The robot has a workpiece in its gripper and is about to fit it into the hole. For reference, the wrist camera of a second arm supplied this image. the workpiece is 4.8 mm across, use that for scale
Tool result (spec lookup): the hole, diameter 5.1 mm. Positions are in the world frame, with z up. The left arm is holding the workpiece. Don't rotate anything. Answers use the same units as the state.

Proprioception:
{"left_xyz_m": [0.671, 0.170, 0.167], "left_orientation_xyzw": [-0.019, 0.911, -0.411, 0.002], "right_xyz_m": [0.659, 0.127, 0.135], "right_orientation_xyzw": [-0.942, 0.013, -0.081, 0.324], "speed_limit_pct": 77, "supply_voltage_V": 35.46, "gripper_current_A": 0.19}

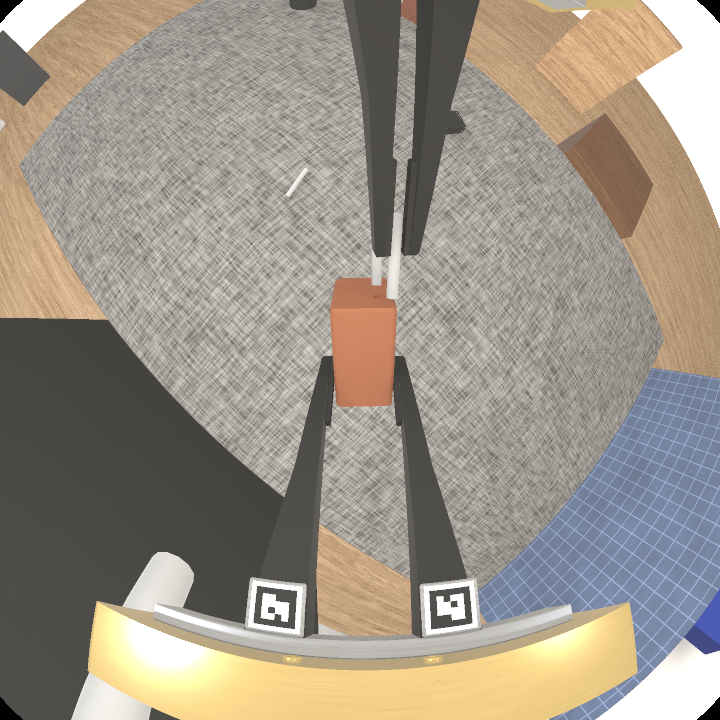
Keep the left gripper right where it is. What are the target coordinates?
[0.671, 0.170, 0.167]
